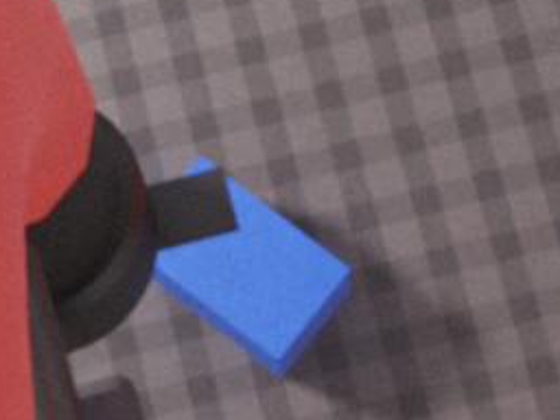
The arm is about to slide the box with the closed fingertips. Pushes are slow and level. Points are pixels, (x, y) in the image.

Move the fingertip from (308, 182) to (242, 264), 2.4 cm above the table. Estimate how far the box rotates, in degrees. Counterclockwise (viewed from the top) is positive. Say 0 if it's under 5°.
0
